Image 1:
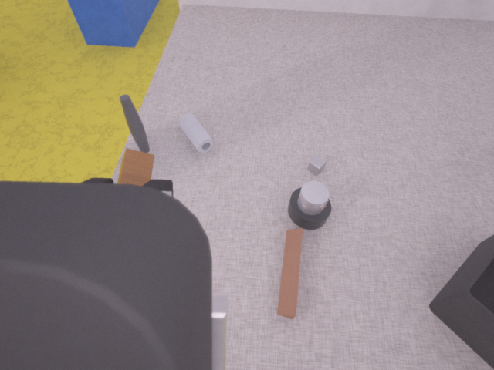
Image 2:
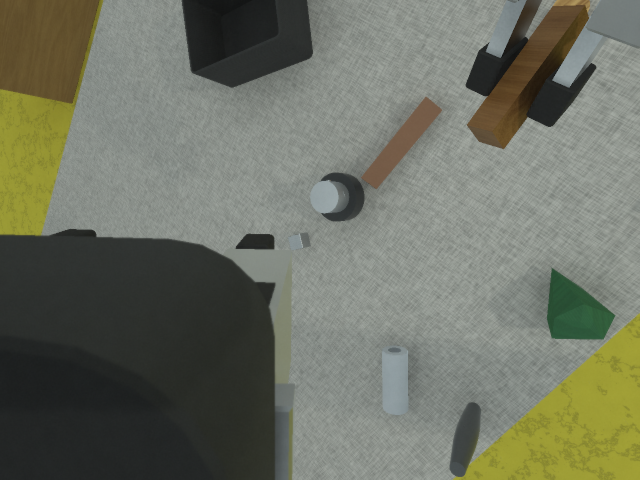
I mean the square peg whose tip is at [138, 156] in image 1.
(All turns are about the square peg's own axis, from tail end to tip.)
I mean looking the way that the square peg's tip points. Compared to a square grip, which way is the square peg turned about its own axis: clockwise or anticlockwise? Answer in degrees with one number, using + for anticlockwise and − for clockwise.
-29
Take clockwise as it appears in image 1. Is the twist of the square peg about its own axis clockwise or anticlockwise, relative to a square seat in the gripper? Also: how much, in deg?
29° clockwise
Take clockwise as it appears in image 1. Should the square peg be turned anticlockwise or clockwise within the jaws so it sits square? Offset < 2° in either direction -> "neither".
anticlockwise
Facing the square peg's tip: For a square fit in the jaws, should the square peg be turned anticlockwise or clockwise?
clockwise
